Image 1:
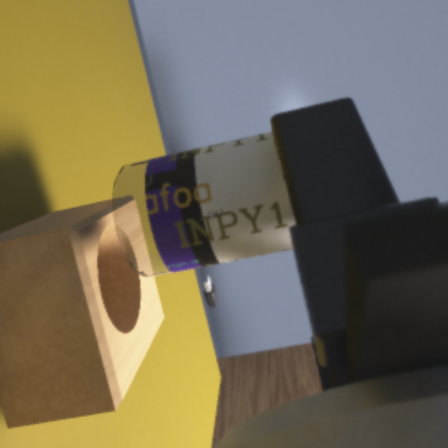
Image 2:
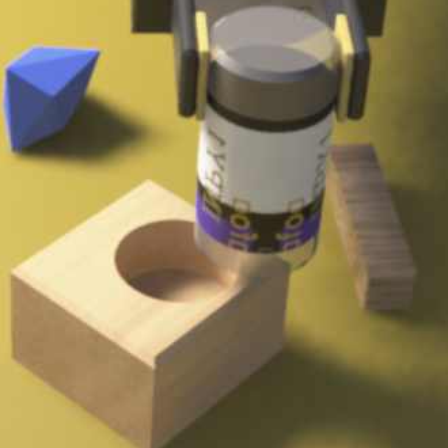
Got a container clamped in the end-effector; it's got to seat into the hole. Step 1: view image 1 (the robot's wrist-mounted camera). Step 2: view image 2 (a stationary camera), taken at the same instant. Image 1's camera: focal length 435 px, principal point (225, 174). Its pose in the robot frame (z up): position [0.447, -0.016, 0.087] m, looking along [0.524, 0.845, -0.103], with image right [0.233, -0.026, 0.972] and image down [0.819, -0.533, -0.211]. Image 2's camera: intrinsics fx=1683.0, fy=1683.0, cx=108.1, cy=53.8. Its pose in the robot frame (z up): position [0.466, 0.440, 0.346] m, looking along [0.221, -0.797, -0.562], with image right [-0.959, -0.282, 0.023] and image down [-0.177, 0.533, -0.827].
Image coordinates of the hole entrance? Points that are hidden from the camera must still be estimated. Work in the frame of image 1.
(121, 277)

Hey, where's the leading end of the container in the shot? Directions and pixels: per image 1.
(132, 221)

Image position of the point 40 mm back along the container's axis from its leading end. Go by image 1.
(264, 193)

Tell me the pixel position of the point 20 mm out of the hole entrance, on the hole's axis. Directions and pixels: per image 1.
(179, 265)

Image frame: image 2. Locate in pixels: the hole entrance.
(177, 259)

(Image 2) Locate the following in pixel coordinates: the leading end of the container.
(255, 241)

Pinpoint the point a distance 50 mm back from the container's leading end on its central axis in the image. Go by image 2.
(269, 93)

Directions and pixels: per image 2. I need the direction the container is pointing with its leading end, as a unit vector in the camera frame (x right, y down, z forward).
[-0.02, 0.83, 0.56]

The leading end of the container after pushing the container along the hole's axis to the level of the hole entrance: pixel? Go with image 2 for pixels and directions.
(252, 273)

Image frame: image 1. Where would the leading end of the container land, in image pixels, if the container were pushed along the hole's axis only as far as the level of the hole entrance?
(95, 229)

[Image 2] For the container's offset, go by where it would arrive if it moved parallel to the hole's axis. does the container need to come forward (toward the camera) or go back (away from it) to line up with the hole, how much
back, 3.2 mm

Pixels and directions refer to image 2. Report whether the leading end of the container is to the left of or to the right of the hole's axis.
Right

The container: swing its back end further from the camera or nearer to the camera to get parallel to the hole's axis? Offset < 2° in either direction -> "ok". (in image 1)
ok
